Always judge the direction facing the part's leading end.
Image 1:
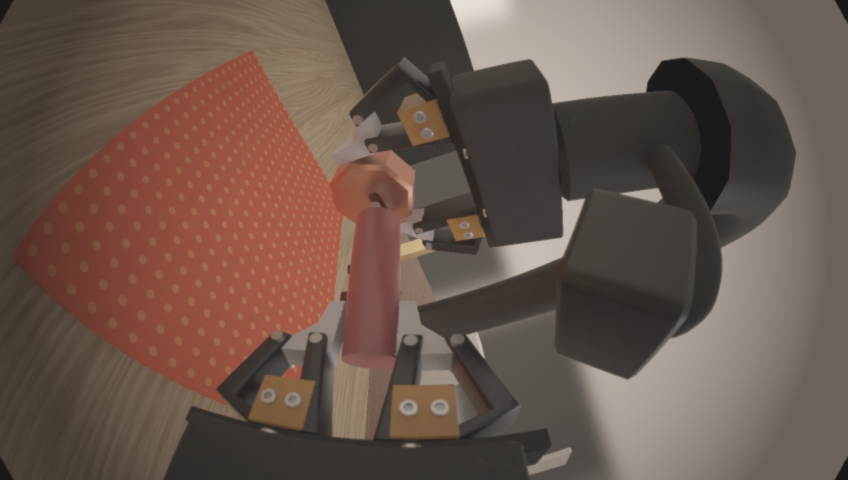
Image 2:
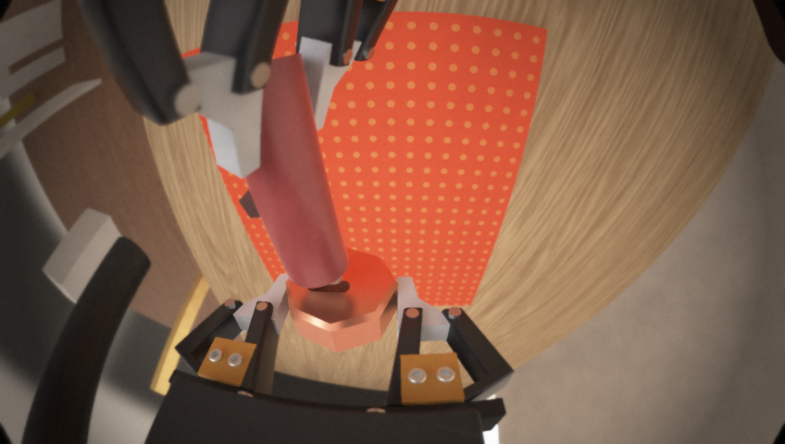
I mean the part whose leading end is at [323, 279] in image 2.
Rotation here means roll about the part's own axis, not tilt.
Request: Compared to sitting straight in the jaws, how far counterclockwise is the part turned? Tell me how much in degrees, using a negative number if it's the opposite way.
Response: -16
